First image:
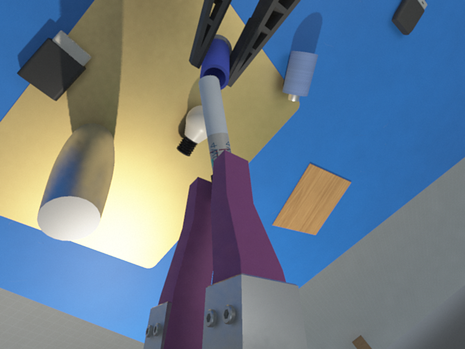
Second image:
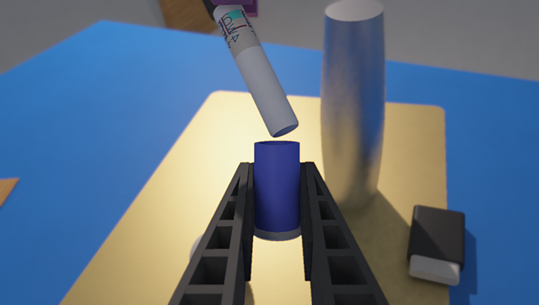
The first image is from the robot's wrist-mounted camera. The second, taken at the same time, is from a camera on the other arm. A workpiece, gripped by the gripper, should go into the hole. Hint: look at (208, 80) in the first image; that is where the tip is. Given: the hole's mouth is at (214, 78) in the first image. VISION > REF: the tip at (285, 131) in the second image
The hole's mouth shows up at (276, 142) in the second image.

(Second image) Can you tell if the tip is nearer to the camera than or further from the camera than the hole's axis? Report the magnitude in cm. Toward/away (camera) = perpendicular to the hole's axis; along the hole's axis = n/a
Further, 0.1 cm
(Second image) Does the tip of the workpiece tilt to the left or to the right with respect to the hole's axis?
Right
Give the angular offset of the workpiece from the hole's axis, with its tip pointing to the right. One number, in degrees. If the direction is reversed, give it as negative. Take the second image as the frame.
+25
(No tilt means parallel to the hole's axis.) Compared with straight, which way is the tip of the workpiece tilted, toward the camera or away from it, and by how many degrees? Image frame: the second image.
Toward the camera, 21°
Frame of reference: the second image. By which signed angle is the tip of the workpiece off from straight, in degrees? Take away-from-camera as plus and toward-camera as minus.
-21°
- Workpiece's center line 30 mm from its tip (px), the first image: (218, 138)
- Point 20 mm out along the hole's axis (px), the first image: (212, 102)
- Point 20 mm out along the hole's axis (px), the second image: (276, 79)
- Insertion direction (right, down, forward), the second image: [0.01, 0.99, 0.14]
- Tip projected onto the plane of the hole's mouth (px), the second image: (285, 142)
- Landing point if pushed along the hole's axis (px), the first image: (208, 76)
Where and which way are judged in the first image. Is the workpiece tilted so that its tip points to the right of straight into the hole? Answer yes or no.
no
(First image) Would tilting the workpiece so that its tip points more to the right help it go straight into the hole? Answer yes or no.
yes
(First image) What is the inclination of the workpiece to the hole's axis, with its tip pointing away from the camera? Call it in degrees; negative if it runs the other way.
-29
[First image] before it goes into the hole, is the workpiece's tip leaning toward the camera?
yes
